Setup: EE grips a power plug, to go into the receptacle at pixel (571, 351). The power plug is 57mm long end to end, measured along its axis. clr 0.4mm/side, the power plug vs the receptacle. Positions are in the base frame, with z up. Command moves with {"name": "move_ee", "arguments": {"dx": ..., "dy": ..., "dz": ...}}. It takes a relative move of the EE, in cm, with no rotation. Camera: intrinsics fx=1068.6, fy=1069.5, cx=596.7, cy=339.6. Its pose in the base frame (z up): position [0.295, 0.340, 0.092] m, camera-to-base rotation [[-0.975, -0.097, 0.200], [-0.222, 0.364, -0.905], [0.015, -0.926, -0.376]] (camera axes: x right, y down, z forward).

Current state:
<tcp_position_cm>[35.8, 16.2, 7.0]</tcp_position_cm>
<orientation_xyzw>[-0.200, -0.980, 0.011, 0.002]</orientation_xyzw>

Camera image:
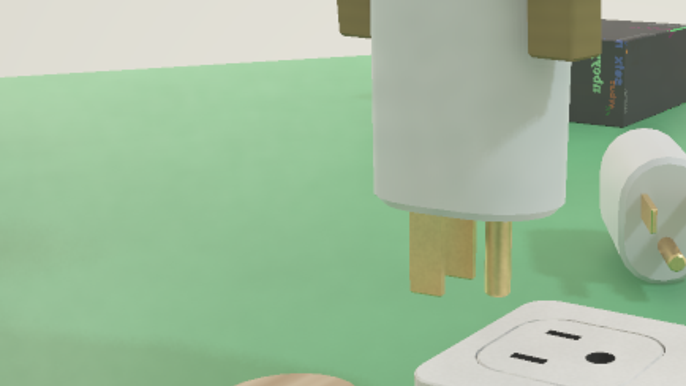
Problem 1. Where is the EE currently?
[35.8, 16.2, 7.0]
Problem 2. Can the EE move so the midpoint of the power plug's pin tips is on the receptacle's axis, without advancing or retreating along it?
{"name": "move_ee", "arguments": {"dx": -2.1, "dy": 0.5, "dz": 0.0}}
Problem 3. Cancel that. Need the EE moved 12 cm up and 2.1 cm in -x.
{"name": "move_ee", "arguments": {"dx": -2.1, "dy": 0.0, "dz": 12.0}}
